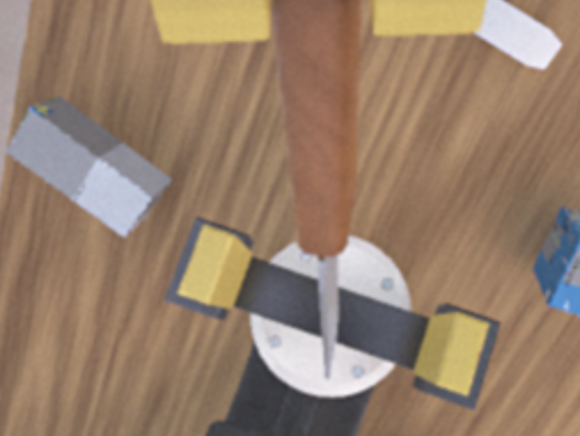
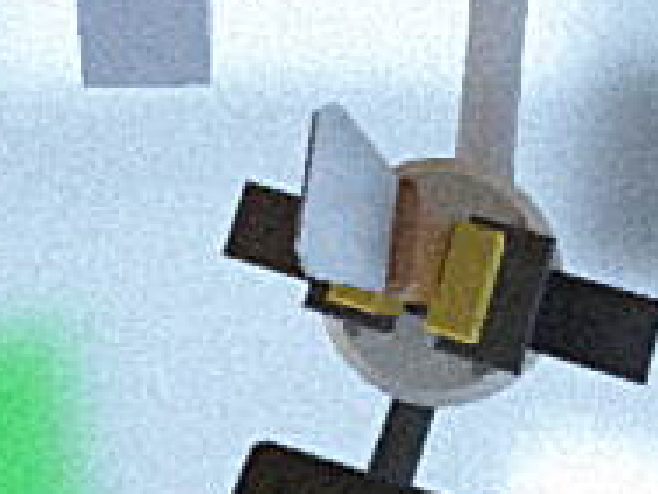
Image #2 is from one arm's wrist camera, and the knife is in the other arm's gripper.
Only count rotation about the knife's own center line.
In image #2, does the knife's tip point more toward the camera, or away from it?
Toward
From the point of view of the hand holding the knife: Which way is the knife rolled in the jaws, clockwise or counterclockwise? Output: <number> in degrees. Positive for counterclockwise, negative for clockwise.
-9
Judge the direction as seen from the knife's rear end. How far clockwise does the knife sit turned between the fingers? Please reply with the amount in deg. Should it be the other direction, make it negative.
9
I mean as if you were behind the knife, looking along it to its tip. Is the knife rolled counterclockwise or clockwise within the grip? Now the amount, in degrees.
Clockwise, 9°
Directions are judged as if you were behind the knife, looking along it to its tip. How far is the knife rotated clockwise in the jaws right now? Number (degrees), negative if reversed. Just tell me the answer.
9
